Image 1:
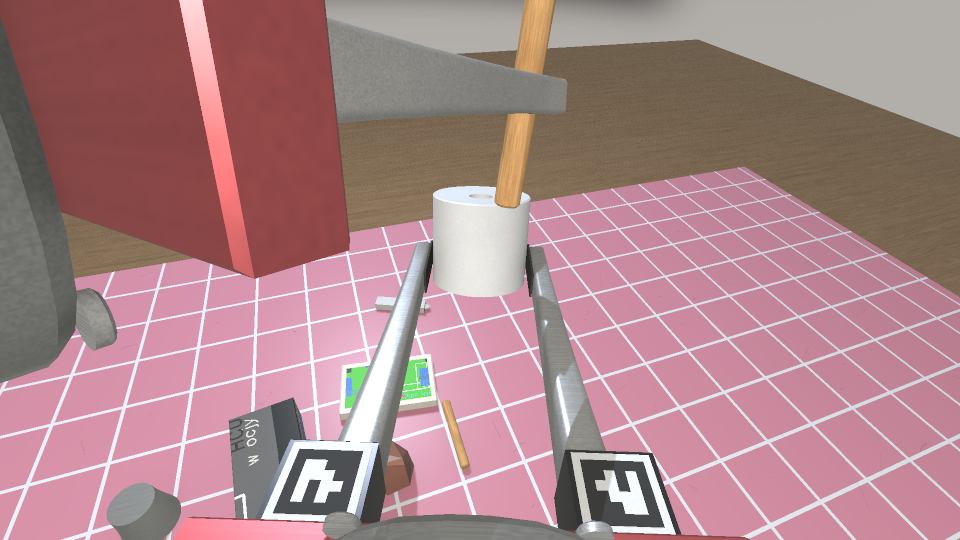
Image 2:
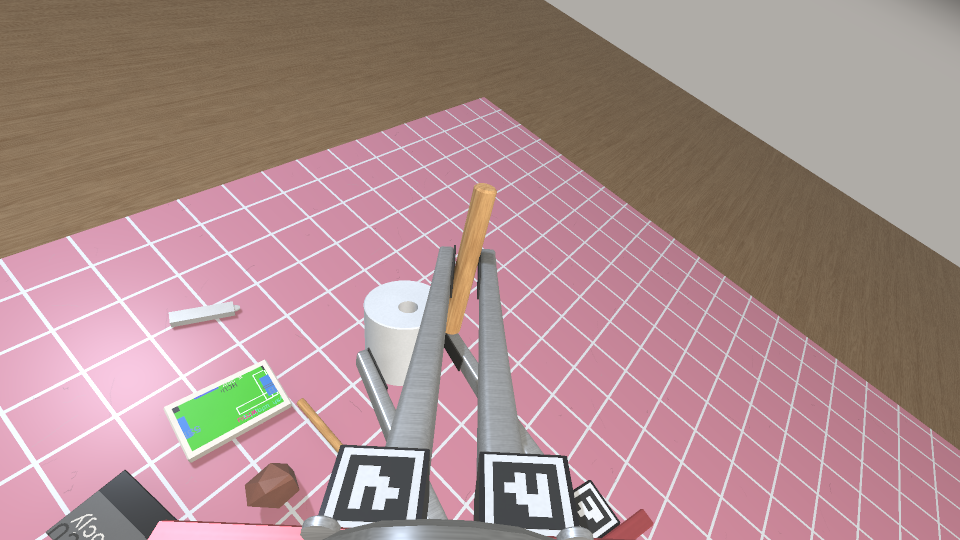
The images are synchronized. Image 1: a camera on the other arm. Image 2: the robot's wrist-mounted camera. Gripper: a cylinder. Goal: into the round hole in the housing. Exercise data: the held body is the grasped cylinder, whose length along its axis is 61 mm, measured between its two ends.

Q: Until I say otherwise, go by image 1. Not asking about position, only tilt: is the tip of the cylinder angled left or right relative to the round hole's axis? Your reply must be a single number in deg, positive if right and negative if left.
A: -6
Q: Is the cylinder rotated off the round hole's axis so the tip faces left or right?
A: left
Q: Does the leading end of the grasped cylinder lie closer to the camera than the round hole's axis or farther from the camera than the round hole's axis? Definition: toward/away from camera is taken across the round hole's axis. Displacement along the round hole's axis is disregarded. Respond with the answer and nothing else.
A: closer
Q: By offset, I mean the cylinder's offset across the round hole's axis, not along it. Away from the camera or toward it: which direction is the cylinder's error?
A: Toward the camera.
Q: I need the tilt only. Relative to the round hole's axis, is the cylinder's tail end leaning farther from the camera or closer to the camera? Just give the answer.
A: closer
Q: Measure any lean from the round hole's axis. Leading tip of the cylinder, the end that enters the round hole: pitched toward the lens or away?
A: Away
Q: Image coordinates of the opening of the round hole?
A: (480, 196)
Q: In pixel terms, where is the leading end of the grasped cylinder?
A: (506, 205)
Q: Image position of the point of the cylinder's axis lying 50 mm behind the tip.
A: (537, 16)
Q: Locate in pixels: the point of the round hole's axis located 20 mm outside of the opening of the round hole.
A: (483, 136)
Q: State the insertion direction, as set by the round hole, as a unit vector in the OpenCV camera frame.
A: [-0.04, 0.93, 0.36]
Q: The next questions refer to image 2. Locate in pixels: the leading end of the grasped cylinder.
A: (450, 329)
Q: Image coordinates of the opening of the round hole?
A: (408, 307)
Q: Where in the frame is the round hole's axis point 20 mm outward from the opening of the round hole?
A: (409, 267)
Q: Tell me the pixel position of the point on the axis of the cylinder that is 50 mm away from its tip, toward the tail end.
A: (478, 217)
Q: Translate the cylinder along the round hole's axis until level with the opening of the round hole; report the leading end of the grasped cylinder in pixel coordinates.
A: (449, 332)
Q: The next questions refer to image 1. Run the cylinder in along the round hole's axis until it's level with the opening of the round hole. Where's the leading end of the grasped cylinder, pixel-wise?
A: (506, 211)
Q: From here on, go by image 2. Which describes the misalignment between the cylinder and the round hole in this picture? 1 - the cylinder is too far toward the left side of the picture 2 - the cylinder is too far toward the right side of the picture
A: 2
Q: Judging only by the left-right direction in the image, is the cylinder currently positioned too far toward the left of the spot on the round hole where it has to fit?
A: No
